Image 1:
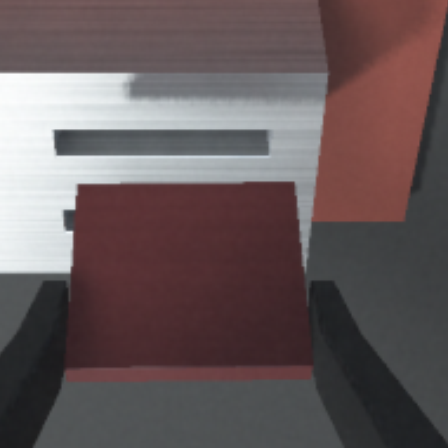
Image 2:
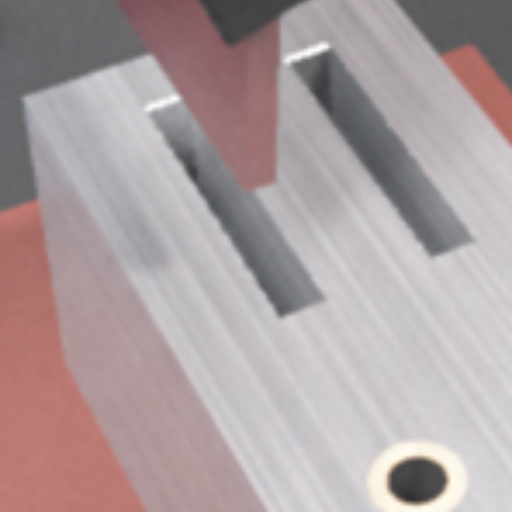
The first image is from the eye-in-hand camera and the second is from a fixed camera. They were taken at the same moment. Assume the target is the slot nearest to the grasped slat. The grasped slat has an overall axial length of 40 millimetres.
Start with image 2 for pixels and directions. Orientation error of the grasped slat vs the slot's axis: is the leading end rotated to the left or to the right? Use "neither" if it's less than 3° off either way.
left
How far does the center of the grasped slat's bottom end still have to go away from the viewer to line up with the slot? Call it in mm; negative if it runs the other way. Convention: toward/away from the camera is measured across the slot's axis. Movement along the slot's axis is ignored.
-3.4
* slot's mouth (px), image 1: (162,143)
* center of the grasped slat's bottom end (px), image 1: (186,189)
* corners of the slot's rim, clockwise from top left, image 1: (53,130), (271,130), (269,156), (56,156)
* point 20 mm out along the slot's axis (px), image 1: (160,215)
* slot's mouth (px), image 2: (232,200)
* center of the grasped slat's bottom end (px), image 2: (193,91)
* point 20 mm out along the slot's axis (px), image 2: (221,79)
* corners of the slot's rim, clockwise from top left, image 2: (145,109), (189,93), (326,298), (279,317)
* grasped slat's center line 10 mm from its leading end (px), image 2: (193,25)
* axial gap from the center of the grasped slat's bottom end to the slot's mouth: 15.4 mm
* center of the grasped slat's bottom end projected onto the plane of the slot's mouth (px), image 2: (202,183)
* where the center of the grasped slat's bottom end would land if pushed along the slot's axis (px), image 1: (186,134)
